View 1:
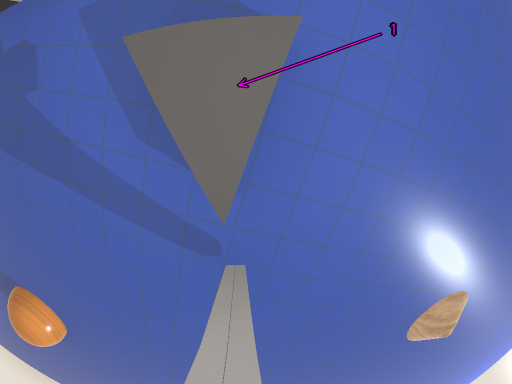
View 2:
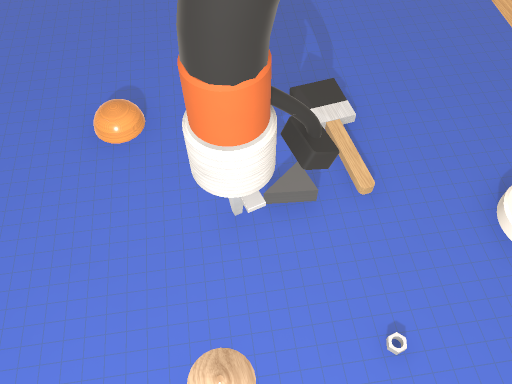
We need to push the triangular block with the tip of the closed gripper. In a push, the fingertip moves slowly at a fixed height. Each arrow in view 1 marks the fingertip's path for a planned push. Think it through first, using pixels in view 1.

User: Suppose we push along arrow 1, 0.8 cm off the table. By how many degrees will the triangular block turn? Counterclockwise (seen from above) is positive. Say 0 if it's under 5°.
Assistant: Center of mass: [217, 91]
Path: [380, 34] to [238, 85]
Looking along the push, its line passes 0.1 cm left of the center of mass.
The fingertip meets that side 44° from head-on, so it slides along it, and the force ends up right of the center of mass.
That turns it counterclockwise.
Answer: 22
